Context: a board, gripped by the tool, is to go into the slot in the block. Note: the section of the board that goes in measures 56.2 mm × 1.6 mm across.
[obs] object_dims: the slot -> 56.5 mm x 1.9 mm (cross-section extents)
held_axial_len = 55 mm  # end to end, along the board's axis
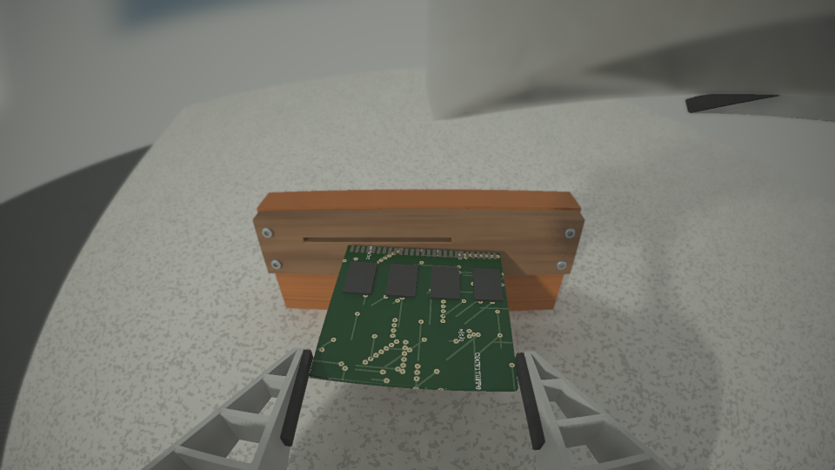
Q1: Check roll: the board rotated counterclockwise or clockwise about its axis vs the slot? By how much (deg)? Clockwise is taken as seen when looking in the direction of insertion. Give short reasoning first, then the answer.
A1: Across its leading end, its midline runs from (350,246) to (497,253)
Matched to the slot, that would run from (350,248) to (497,252)
So it's rolled about 2° clockwise
So: Clockwise, 2°

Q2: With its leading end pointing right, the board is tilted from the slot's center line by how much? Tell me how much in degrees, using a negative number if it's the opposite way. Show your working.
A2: Leading end at (423,250)
50 mm back along its center line: (413,370)
If it were straight, that would be at (421,362)
The difference has a component of 6.3 px left
At about 3.75 px/mm, that's 6.3 / 3.75 = 1.7 mm
Its rear end leans asin(1.7 / 50) = 2° that way, so its leading end points right
So: 2

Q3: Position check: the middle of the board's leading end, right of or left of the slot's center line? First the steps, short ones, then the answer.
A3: Leading end at (423,250), slot at (375,240)
Gap along the axis ≈ 2.9 mm
Pushed straight in, it lands at (423,245)
Its miss has a component of 48.1 px right
Scale that way ≈ 2.7 px/mm
Offset = 48.1 / 2.7 = 17.8 mm
So: Right

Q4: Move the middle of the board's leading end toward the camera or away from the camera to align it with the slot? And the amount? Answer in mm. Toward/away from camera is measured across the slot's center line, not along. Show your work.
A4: Leading end at (423,250), slot at (375,240)
Gap along the axis ≈ 2.9 mm
Pushed straight in, it lands at (423,245)
Its miss has a component of 0.1 px away from the camera
Scale that way ≈ 2.21 px/mm
Offset = 0.1 / 2.21 = 0.0 mm
So: 0.0 mm

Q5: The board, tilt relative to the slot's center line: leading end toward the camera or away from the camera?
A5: Toward

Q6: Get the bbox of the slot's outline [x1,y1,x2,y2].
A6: [304, 238, 451, 242]

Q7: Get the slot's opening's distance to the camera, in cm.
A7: 13.5 cm

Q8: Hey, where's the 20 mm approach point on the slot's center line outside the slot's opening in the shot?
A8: (368,275)

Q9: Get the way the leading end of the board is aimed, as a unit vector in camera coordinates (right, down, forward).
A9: [0.07, -0.62, 0.78]

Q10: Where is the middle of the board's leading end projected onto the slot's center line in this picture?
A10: (374,244)
